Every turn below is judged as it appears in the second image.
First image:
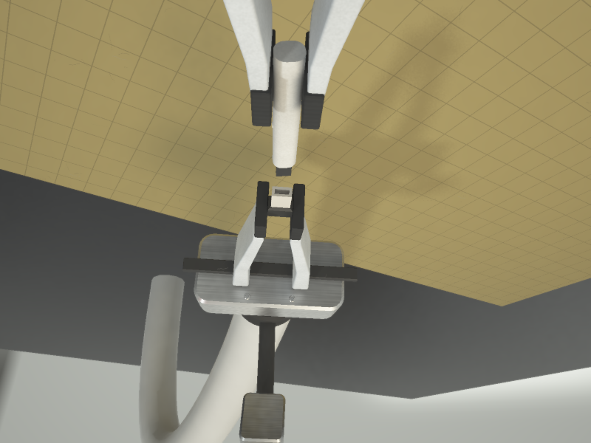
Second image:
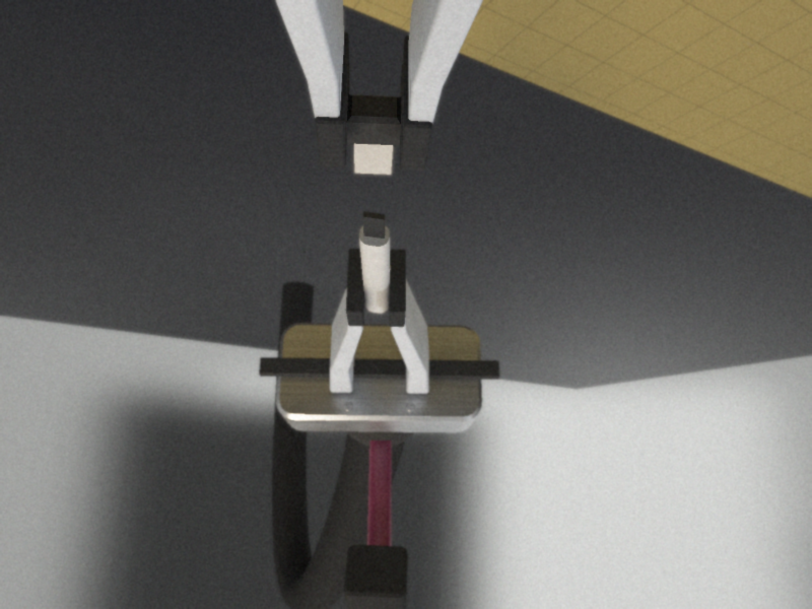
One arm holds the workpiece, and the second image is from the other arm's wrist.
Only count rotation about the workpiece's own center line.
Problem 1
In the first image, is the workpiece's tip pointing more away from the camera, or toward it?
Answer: away

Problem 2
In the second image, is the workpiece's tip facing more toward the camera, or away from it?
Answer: toward

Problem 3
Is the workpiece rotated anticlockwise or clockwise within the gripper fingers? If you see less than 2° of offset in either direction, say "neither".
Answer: clockwise
